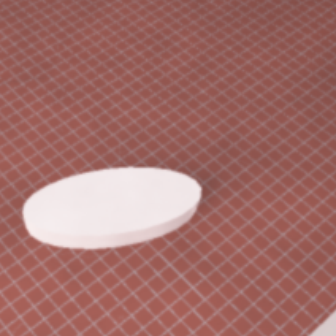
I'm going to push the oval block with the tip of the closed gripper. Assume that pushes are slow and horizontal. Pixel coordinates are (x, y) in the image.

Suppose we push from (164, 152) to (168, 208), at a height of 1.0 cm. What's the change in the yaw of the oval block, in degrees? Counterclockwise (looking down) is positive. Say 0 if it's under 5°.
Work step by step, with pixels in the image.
In the image, it goes mostly down.
The center of mass is at (112, 207).
The push's line passes right of the center of mass.
Pushing down, right of the center of mass, turns it clockwise.
Answer: -27
